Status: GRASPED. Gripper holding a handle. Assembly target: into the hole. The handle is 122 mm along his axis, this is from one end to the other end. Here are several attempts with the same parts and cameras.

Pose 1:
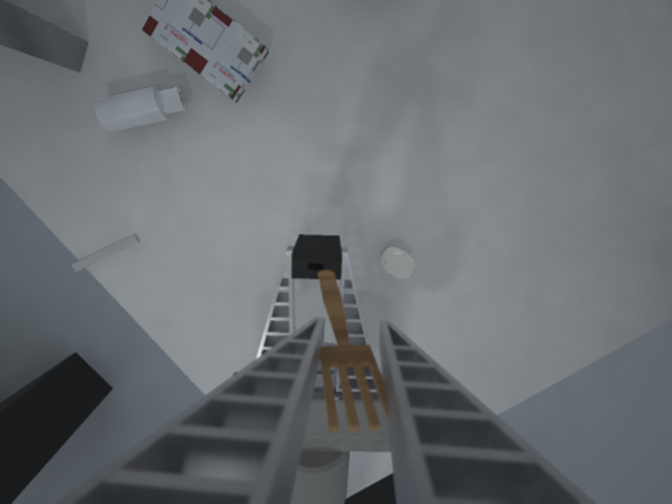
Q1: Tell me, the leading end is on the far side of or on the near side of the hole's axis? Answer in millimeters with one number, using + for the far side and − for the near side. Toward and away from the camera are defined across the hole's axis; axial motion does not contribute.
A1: 0.5

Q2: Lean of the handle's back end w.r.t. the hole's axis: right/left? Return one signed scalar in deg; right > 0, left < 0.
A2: 5

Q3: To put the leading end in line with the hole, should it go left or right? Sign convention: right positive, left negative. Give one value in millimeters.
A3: -6.2

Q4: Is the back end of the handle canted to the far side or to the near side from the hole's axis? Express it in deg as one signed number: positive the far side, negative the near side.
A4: 0

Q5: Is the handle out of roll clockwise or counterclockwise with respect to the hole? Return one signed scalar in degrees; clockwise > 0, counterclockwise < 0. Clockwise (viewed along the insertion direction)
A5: 0
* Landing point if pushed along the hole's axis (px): (325, 268)
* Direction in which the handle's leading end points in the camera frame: [-0.11, -0.27, 0.95]
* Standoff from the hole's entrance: 6.3 mm

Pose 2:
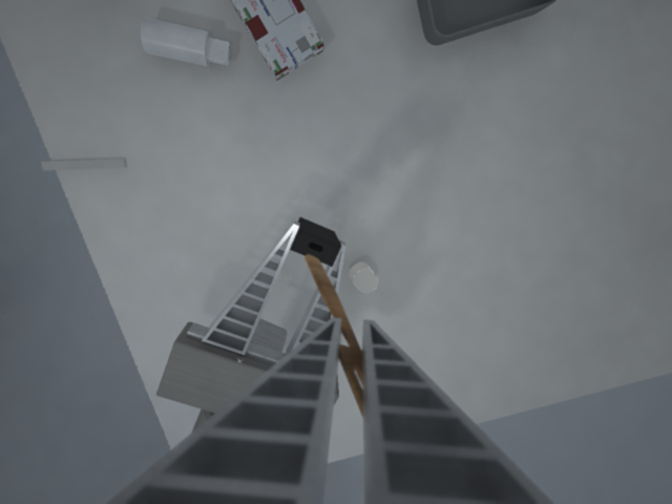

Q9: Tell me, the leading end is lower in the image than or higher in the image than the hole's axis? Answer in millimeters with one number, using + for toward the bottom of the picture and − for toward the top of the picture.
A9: -1.1

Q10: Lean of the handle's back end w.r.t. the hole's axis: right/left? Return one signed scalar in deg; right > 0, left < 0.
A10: 10

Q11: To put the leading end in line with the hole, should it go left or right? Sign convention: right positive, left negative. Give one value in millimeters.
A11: 4.0

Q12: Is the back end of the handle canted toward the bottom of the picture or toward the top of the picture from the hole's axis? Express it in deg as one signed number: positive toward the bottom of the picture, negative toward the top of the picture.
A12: 10

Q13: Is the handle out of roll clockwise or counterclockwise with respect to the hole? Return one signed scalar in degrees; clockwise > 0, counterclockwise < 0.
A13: 3
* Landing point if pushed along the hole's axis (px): (310, 245)
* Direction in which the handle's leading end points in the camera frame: [-0.27, -0.40, 0.88]

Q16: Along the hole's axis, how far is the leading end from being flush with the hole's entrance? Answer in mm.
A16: Hard to tell when looking along the axis: about 18 to 42 mm. A look from the side would help.

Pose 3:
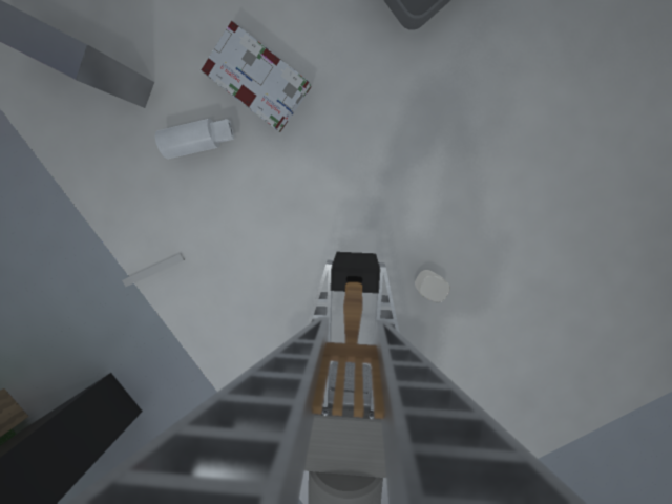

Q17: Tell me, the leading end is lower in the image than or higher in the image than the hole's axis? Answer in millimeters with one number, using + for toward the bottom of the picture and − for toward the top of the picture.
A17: 0.0

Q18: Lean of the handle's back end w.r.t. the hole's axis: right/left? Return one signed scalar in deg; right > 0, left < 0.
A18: 0

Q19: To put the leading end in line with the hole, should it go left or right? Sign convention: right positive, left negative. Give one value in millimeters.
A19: 0.0

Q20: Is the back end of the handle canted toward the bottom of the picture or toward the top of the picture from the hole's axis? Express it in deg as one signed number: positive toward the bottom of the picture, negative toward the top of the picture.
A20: 0

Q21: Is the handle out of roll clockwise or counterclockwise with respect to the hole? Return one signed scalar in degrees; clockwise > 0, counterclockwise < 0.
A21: 0
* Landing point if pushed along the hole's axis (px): (354, 279)
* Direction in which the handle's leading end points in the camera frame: [0.07, -0.17, 0.98]

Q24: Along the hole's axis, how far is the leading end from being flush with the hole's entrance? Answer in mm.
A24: Hard to tell when looking along the axis: about 0 to 22 mm. A look from the side would help.

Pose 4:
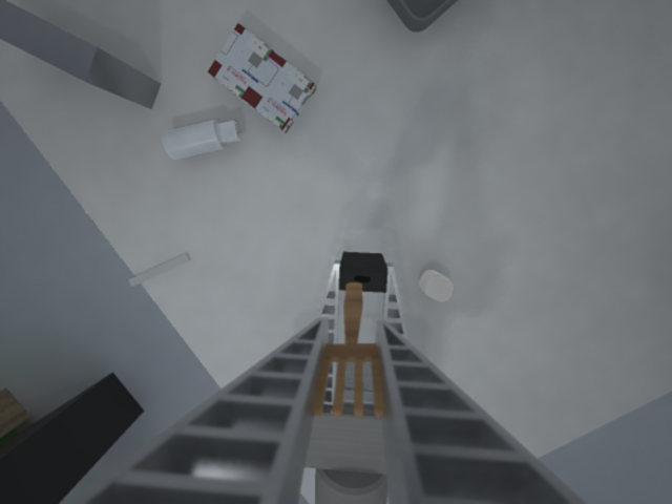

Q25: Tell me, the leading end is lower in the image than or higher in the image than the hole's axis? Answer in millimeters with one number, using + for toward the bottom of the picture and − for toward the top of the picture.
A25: -0.6

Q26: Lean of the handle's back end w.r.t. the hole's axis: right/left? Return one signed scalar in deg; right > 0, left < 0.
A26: 0

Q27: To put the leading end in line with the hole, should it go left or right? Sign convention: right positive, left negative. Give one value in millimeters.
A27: 5.1

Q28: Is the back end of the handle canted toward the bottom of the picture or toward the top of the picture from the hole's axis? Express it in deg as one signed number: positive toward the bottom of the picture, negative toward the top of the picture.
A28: 0

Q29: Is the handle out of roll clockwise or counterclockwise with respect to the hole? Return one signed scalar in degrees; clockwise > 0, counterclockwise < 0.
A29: -4
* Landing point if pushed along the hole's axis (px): (354, 278)
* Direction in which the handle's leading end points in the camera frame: [0.07, -0.17, 0.98]

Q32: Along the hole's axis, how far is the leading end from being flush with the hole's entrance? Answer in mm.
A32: Hard to tell when looking along the axis: about 2 to 25 mm. A look from the side would help.

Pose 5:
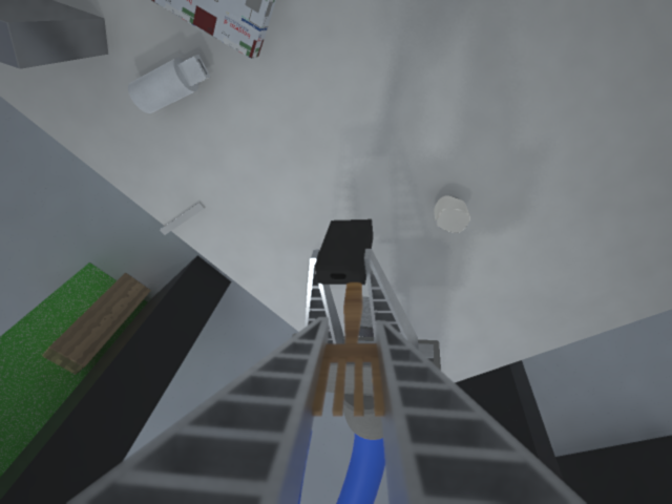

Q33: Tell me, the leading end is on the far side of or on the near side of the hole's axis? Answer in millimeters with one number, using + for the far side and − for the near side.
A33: -4.2

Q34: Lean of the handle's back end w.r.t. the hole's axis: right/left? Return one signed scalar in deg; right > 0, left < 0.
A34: 1

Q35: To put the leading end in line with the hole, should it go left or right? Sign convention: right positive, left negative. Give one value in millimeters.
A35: -10.8

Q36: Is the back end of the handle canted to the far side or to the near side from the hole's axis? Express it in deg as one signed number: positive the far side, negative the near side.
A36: -27

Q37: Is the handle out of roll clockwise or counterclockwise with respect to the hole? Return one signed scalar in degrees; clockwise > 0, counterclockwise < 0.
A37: 2
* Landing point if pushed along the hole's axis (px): (355, 275)
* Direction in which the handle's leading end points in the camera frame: [0.07, -0.17, 0.98]
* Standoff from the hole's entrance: 8.1 mm

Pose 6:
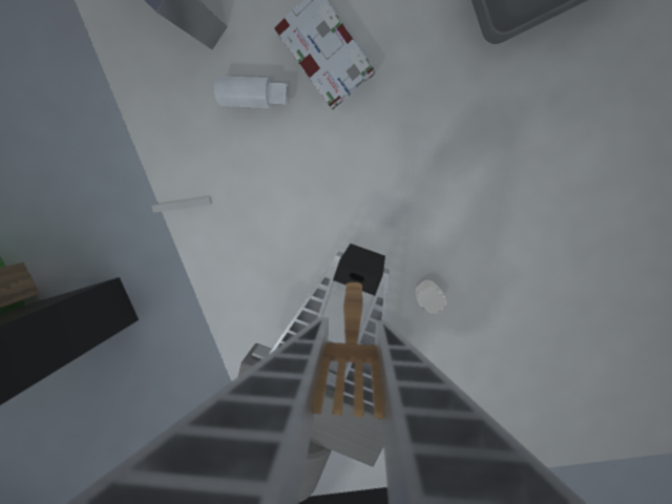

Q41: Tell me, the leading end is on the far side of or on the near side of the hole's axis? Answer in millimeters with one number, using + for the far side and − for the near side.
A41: -4.3

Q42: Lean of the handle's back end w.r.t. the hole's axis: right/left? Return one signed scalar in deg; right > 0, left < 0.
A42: 5

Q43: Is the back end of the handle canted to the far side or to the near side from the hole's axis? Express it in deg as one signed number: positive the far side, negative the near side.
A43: -5

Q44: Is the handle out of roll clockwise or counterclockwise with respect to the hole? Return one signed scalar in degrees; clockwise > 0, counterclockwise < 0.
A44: -16
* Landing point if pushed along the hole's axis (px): (358, 271)
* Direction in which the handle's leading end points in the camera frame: [0.07, -0.17, 0.98]
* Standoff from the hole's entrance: 26.3 mm

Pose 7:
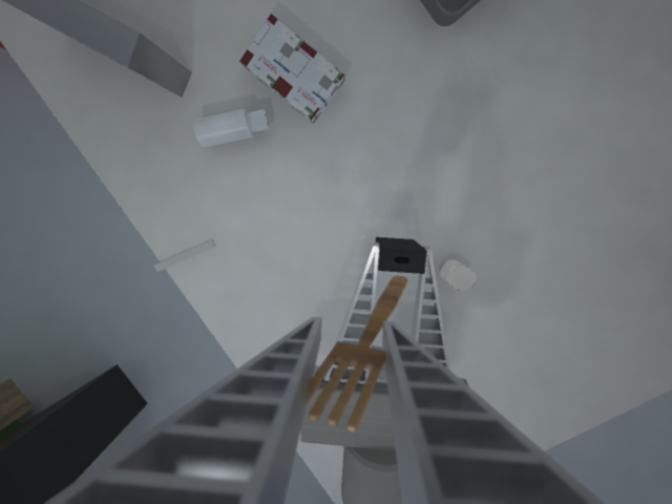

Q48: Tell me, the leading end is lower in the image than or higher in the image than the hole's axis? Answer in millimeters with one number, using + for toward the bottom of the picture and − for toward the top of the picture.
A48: 4.8

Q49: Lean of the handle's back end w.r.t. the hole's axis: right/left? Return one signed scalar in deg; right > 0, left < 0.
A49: -16

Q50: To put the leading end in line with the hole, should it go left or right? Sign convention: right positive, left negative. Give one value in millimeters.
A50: 4.2

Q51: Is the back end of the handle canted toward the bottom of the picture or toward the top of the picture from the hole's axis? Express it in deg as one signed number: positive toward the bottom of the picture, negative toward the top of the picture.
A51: 4

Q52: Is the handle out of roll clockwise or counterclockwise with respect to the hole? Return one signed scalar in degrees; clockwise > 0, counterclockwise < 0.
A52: -1
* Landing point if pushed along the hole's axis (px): (395, 267)
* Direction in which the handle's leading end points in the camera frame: [0.34, -0.24, 0.91]

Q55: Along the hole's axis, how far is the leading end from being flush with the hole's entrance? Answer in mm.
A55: Hard to tell when looking along the axis: about 16 to 41 mm. A look from the side would help.

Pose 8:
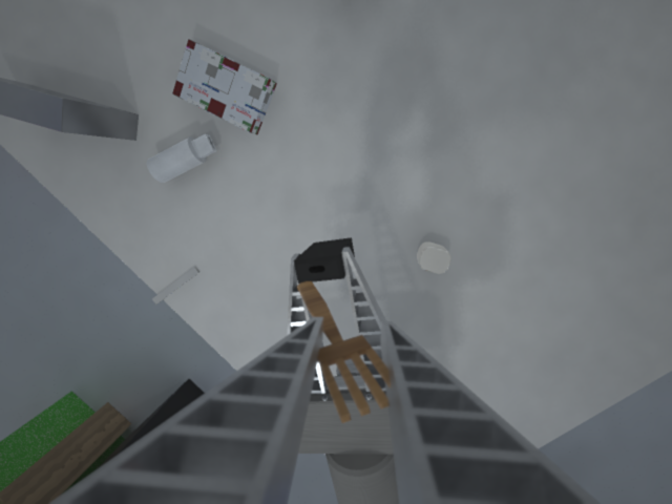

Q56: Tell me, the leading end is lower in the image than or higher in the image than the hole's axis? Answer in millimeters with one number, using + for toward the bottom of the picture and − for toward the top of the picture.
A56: 3.9

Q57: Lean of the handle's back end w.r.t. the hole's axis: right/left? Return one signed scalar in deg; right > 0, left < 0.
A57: 24

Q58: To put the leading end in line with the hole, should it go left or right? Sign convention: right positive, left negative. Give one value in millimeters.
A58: 3.8

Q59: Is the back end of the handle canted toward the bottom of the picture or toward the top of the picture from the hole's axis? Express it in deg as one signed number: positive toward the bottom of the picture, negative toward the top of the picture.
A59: -4

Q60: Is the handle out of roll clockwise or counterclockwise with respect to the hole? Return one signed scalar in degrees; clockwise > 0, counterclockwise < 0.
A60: -2
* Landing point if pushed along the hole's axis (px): (311, 274)
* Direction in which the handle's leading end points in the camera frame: [-0.24, -0.17, 0.96]
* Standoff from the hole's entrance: 17.7 mm
